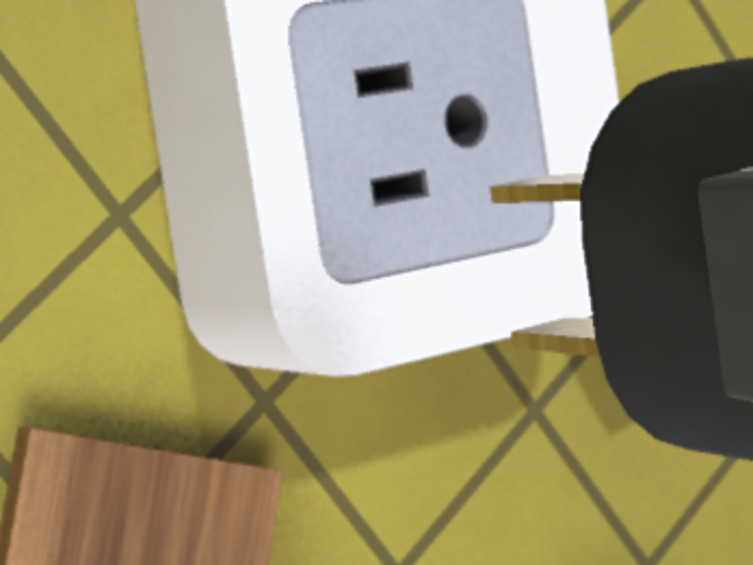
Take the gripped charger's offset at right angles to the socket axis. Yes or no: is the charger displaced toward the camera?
Yes
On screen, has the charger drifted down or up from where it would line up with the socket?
Down
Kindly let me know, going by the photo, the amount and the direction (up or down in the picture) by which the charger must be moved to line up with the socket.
Up, 13.4 mm
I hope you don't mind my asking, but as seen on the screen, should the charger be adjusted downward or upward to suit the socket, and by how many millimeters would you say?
Upward, 13.4 mm
